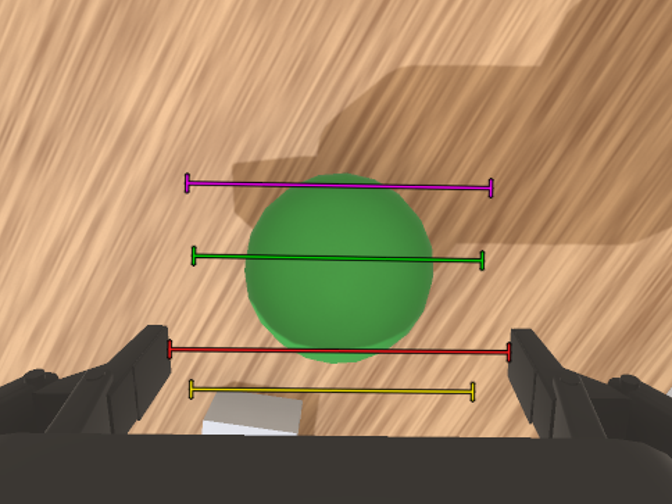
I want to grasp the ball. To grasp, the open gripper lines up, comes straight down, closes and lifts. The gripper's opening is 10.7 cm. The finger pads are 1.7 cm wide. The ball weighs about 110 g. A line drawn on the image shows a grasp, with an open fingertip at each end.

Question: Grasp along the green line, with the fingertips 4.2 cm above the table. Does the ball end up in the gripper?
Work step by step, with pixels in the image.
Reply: Open fingertips: [193, 255] and [482, 260]
Way in: clear.
The fingers overlap it by 2.9 cm from their tips.
Width at the pads: 6.9 cm
Once gripped, the pads press on it about 10° from head-on.
Weight: about 110 g
Center of mass: [339, 266], 0.6 cm horizontally from the middle of where it's gripped
The pads can hold that.
Answer: Yes.
